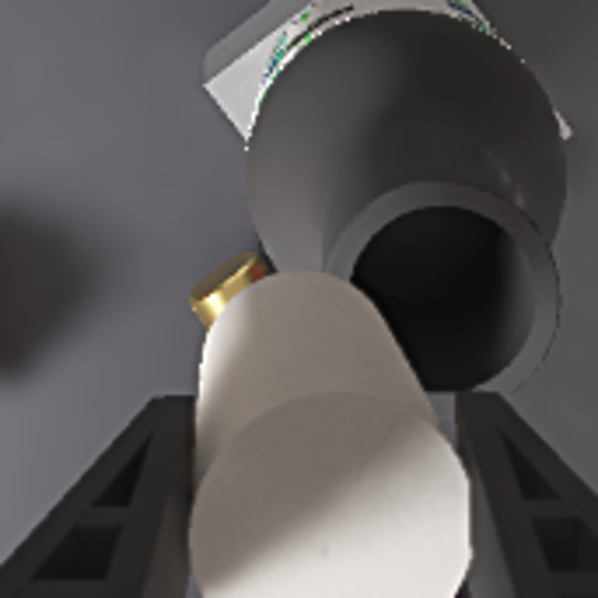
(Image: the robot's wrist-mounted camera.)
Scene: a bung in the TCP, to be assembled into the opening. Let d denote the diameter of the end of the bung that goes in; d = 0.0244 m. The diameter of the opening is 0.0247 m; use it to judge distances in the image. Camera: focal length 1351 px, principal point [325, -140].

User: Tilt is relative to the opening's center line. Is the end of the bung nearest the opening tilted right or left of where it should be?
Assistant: left
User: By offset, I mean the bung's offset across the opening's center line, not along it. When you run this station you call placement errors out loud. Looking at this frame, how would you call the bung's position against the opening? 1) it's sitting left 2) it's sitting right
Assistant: 1
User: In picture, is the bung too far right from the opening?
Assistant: No
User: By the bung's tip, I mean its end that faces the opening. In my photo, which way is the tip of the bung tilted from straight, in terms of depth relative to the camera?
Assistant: Toward the camera
